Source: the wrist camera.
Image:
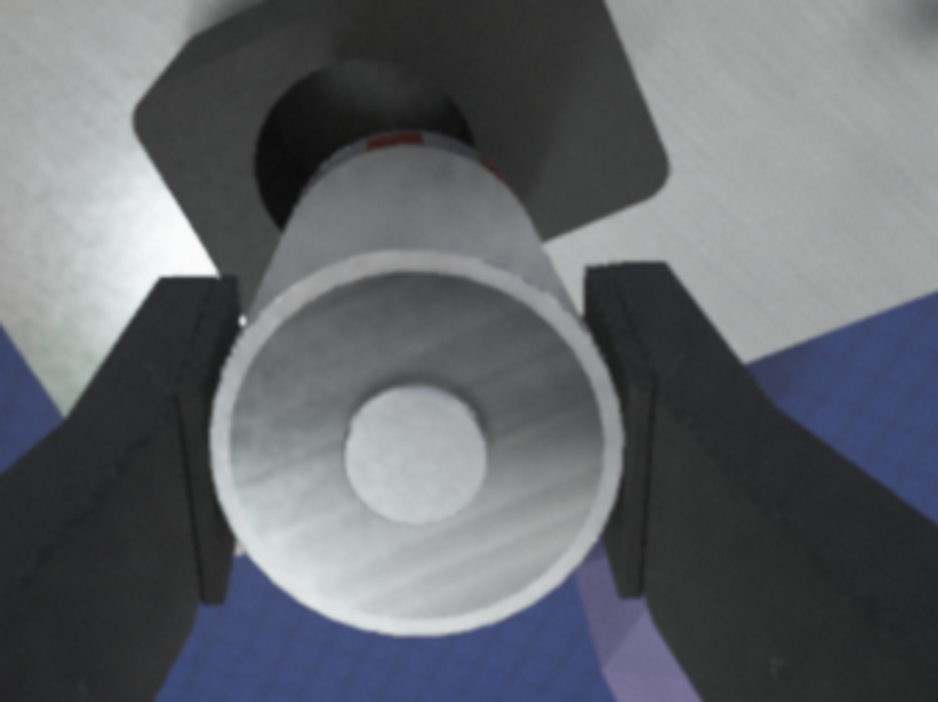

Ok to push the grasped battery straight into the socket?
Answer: No. Tilt the grasped battery's tail end 10 degrees away from the camera, pivoting on its tip. Move the grasped battery 6.4 mm left and 6.1 mm toward the camera. Then slide it straight in.
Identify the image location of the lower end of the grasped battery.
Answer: x=408, y=248
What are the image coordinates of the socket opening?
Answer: x=365, y=168
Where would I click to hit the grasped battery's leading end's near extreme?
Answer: x=411, y=130
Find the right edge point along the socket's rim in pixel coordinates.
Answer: x=477, y=170
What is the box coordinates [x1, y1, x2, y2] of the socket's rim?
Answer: [254, 60, 477, 269]
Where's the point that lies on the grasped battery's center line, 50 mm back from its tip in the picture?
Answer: x=413, y=395
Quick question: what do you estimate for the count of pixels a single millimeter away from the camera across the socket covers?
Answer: 6.3
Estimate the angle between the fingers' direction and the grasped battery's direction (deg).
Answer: 10 degrees
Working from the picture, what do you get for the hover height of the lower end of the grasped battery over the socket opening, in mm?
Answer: 14.9 mm
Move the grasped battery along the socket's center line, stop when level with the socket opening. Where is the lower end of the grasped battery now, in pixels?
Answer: x=407, y=206
